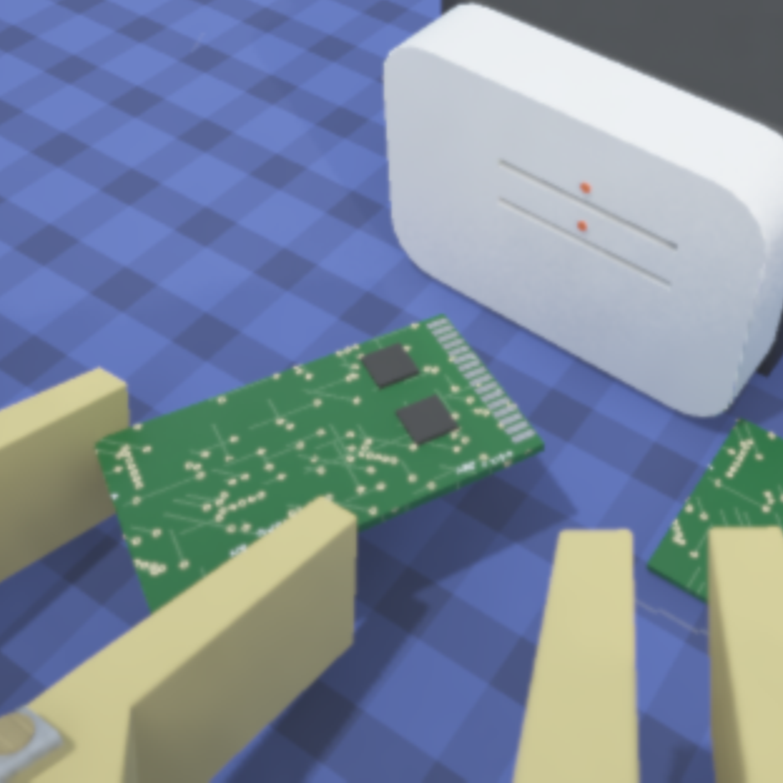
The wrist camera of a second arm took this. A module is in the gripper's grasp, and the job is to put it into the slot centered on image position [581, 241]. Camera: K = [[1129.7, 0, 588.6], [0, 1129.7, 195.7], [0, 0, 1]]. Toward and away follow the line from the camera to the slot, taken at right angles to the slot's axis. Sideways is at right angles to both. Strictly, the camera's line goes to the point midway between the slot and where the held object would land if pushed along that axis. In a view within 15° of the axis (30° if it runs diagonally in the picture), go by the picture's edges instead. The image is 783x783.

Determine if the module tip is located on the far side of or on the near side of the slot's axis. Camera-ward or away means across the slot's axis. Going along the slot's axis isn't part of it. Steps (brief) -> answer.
Tip at [491, 377], slot at [581, 241]
Gap along the axis ≈ 25.8 mm
Pushed straight in, it lands at [579, 284]
Its miss has a component of 32.5 px to the far side
Scale that way ≈ 3.56 px/mm
Offset = 32.5 / 3.56 = 9.1 mm
Answer: far side

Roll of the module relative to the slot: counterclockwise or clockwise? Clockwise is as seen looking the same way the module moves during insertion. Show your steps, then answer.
Across its tip, its midline runs from [444, 316] to [545, 446]
Matched to the slot, that would run from [444, 306] to [545, 456]
So it's rolled about 7° counterclockwise
Answer: counterclockwise

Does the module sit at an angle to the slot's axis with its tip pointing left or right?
right

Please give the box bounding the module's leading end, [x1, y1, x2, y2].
[444, 312, 545, 450]

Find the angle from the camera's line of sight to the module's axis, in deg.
71

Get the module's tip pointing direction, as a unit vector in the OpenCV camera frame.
[0.85, -0.28, 0.44]

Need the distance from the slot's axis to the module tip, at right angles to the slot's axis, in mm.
10.4
